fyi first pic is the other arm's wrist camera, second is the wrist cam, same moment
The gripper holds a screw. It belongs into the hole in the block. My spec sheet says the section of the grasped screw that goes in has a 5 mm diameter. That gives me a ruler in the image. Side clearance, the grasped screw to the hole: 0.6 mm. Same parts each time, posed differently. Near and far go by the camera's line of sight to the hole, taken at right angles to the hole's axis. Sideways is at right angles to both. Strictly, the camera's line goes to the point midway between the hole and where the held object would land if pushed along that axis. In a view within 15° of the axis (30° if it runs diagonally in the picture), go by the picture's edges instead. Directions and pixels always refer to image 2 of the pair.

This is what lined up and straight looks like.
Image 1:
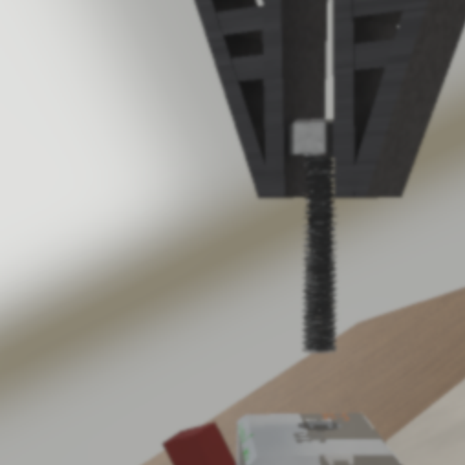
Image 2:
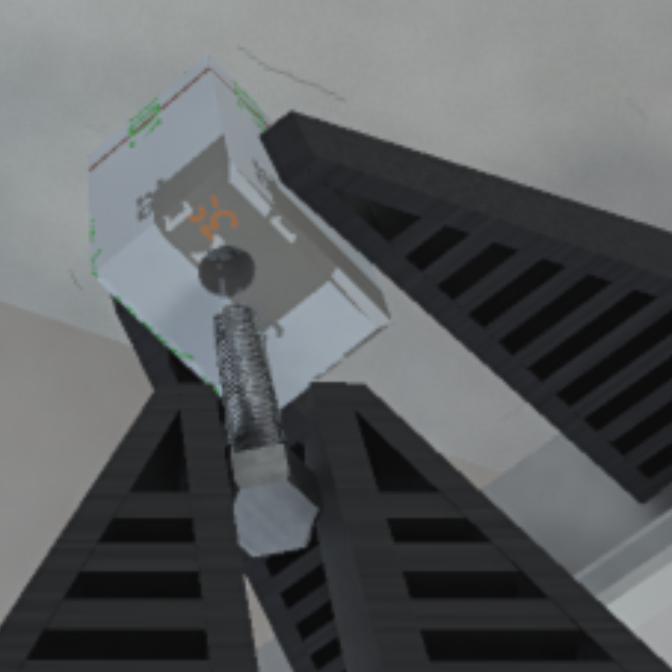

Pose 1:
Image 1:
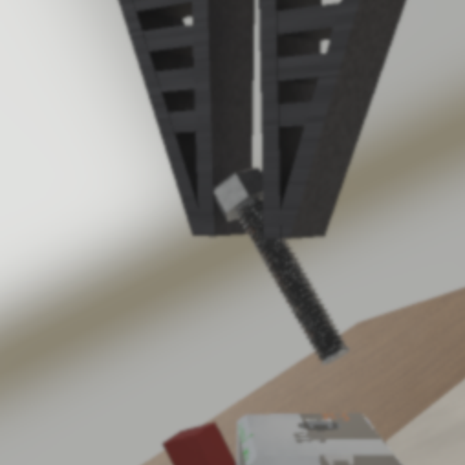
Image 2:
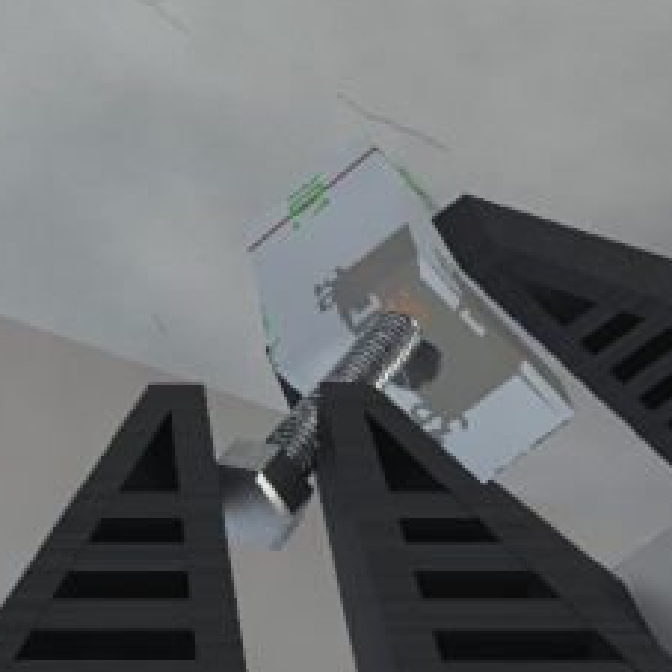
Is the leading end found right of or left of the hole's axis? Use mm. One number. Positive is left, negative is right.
0

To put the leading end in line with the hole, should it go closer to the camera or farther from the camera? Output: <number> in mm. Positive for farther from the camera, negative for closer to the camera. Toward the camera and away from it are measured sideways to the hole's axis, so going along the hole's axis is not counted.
10
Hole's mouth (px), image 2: (413, 365)
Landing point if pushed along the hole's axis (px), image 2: (385, 289)
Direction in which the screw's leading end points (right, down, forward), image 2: [0.58, -0.37, 0.73]

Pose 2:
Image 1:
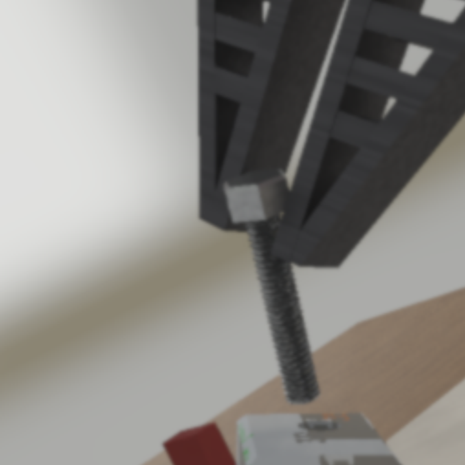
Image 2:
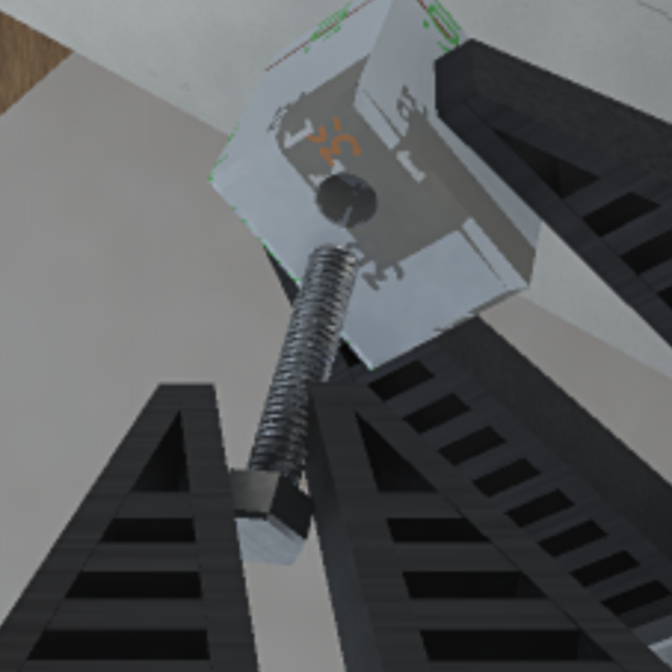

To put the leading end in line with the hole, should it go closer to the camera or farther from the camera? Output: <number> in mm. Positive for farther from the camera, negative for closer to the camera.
-4
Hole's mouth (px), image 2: (346, 200)
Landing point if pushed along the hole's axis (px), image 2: (344, 233)
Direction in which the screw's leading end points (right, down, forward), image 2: [0.33, -0.69, 0.65]

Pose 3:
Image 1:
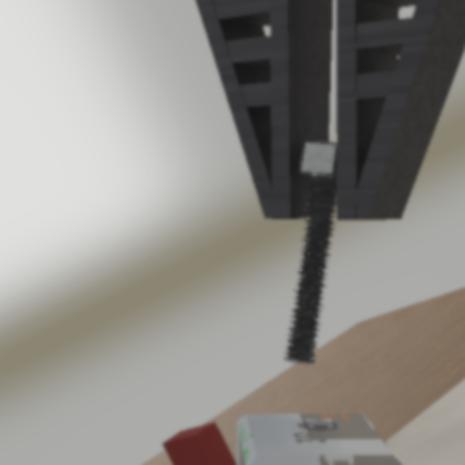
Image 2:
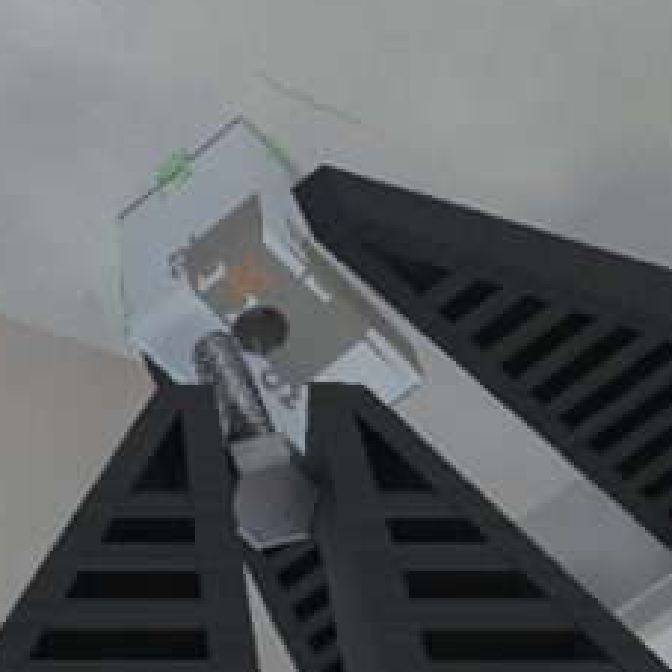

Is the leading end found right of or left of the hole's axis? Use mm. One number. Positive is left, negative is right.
5

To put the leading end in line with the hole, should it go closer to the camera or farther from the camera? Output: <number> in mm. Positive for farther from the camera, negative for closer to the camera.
3
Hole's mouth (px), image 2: (260, 331)
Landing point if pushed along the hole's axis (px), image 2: (209, 311)
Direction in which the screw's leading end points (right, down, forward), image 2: [-0.05, -0.24, 0.97]

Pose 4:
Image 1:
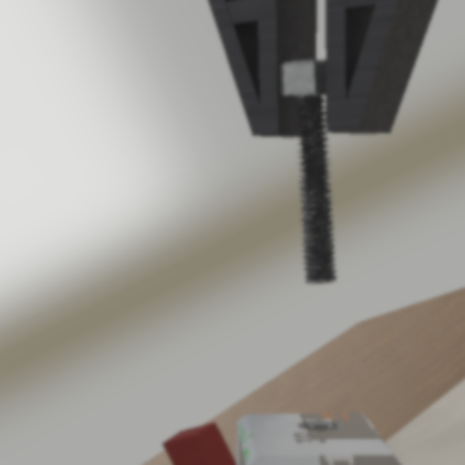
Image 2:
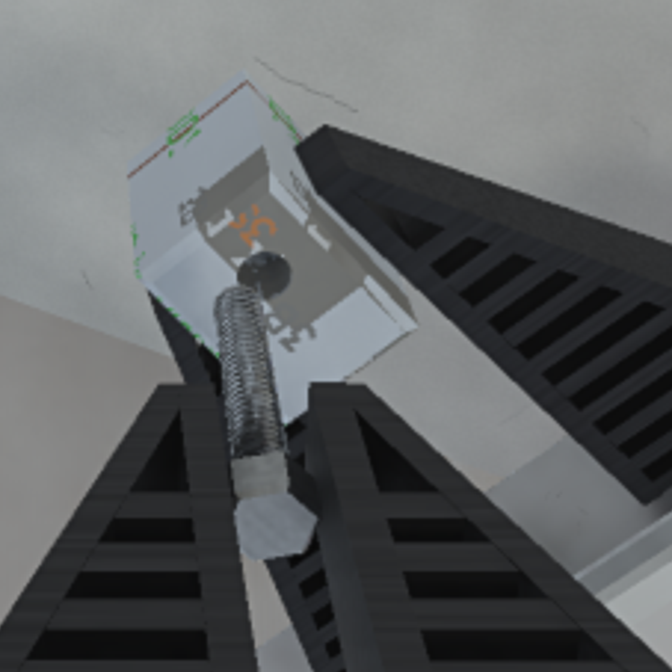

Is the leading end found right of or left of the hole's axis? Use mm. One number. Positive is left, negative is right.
3

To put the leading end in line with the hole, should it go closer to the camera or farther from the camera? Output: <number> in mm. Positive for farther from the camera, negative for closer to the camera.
8
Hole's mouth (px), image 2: (264, 276)
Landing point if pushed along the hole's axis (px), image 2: (220, 216)
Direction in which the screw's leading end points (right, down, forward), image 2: [0.02, -0.46, 0.89]
